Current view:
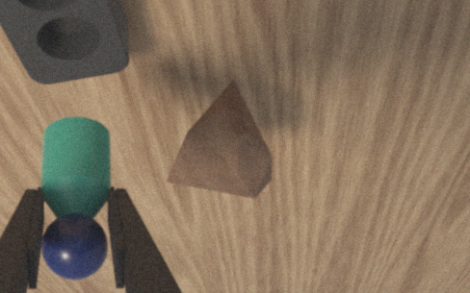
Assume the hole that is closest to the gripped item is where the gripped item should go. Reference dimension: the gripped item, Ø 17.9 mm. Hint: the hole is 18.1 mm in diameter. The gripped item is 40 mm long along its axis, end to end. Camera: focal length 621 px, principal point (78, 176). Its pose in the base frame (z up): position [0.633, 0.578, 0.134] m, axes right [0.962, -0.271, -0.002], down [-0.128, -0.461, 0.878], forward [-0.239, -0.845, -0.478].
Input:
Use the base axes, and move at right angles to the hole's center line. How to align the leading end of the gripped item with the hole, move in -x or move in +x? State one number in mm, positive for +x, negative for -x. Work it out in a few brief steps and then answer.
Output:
Move right ≈ -2.4 mm, along [0.96, -0.28, 0.00]
Move away from the camera ≈ -4.5 mm, along [-0.28, -0.96, 0.00]
x: -2.4 × 0.96 + -4.5 × -0.28 = -1.0 mm
Answer: -1.0
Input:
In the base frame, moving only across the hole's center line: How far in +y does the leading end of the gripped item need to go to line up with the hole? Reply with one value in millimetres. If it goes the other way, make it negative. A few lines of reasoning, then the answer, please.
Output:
Move right ≈ -2.4 mm, along [0.96, -0.28, 0.00]
Move away from the camera ≈ -4.5 mm, along [-0.28, -0.96, 0.00]
y: -2.4 × -0.28 + -4.5 × -0.96 = 5.0 mm
Answer: 5.0
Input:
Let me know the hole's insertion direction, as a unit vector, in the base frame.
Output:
[0.00, 0.00, -1.00]
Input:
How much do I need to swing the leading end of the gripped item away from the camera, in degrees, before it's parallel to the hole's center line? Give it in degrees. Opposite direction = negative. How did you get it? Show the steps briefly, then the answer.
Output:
If it were straight, the gripped item would be seen about 58° from end-on
It's seen about 56° from end-on
Its back end leans 58 - 56 = 2° towards the camera, so its leading end points away from the camera
Answer: -2
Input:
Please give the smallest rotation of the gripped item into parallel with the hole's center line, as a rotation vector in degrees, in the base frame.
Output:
[2, 0, 0]
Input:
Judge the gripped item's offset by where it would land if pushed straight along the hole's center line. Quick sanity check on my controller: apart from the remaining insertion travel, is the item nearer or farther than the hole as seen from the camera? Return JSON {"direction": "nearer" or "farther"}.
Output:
{"direction": "farther"}
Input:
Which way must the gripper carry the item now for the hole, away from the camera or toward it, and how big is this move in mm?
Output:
Toward the camera, 4.5 mm.
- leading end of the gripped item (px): (76, 135)
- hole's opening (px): (68, 39)
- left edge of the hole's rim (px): (36, 39)
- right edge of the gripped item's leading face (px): (108, 135)
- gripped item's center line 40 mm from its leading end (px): (74, 276)
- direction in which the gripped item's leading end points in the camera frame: [0.01, -0.86, 0.51]
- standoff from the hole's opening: 29.2 mm
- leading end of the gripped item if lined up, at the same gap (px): (67, 125)
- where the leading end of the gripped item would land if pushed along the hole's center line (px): (77, 50)
